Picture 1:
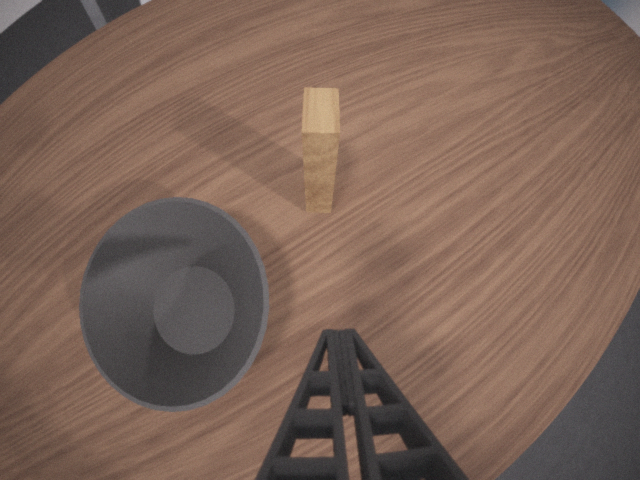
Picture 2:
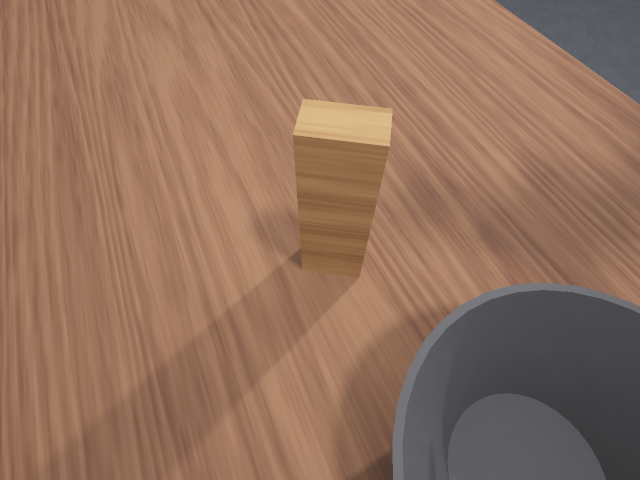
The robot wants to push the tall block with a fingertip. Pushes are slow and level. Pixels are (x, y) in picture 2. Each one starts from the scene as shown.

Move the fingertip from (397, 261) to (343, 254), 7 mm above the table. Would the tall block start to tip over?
No

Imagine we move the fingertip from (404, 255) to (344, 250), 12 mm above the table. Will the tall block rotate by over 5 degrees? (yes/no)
no

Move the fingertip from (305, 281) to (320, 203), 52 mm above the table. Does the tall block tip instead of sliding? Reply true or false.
true

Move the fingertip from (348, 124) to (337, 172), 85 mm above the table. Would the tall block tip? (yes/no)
yes

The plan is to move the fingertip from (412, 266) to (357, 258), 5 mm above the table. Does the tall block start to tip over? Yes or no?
No
